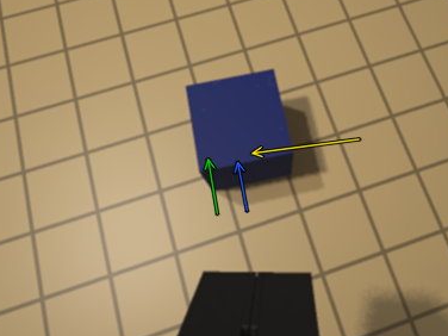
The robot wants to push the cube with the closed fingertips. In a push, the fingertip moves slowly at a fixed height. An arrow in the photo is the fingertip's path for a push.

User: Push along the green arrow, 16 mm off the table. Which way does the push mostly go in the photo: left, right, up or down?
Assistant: up

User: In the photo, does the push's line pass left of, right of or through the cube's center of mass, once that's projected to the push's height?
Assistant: Left of it

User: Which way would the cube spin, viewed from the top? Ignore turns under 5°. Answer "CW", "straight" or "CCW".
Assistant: CW
